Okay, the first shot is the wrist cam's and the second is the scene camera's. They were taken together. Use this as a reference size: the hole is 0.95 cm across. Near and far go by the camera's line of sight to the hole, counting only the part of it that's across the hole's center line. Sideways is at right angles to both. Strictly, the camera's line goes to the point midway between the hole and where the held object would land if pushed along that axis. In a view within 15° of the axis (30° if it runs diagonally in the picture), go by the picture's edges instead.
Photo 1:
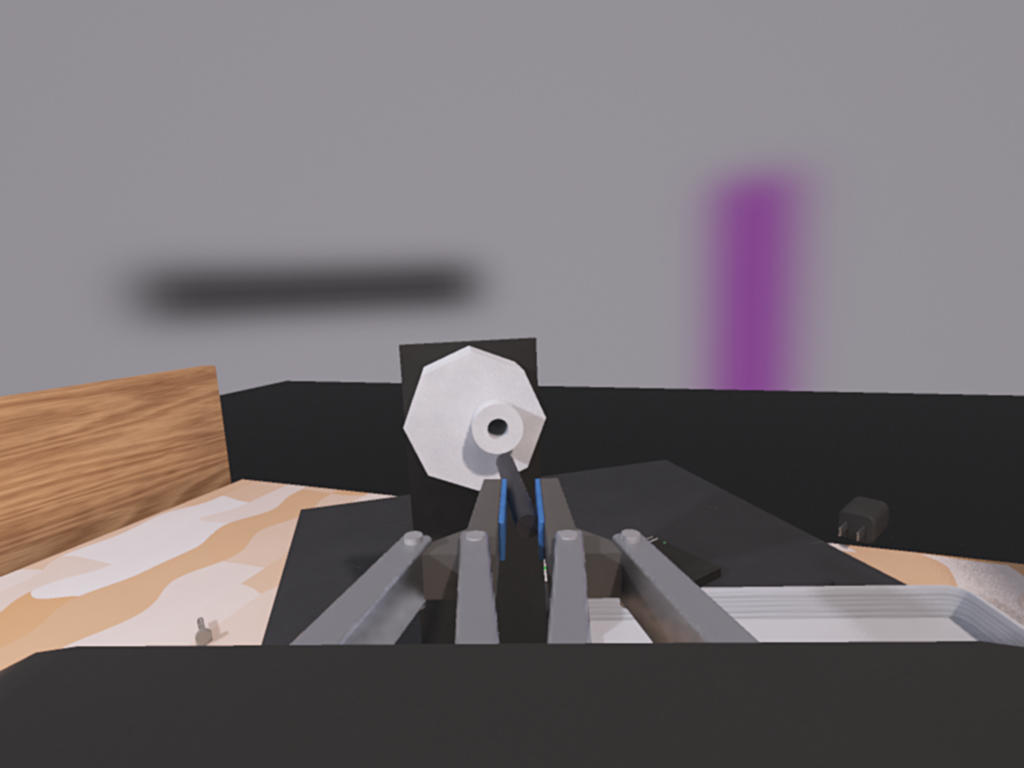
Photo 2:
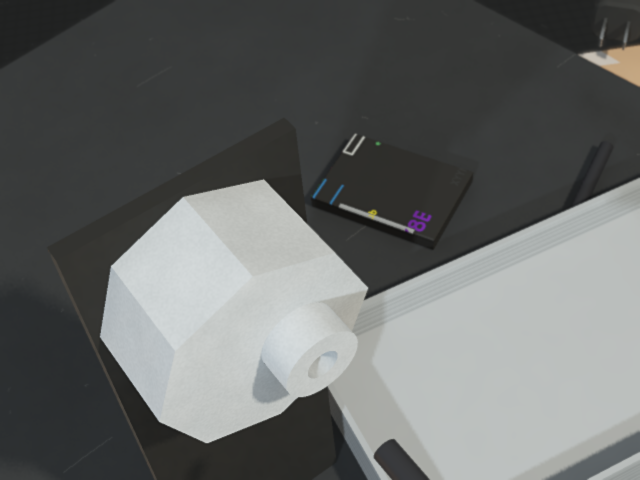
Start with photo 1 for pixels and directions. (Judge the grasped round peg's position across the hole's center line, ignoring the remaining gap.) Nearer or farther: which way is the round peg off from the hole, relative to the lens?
Farther
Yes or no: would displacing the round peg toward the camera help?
Yes
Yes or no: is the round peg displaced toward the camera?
No
